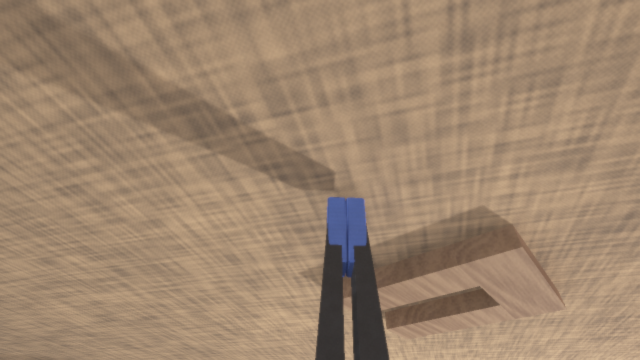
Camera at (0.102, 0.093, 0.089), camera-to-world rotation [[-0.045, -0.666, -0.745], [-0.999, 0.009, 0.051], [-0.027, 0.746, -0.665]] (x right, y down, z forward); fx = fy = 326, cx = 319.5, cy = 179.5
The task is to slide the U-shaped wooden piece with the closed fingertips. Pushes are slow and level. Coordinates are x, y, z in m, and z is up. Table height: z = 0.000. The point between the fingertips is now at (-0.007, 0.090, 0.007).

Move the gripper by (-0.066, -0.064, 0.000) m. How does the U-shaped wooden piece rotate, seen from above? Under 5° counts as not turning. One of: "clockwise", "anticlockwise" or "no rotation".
clockwise

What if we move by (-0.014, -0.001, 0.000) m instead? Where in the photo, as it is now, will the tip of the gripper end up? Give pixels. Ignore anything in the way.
(345, 225)

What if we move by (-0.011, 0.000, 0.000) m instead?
(344, 222)

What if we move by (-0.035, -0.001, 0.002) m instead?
(345, 252)

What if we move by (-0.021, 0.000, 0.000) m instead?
(344, 233)
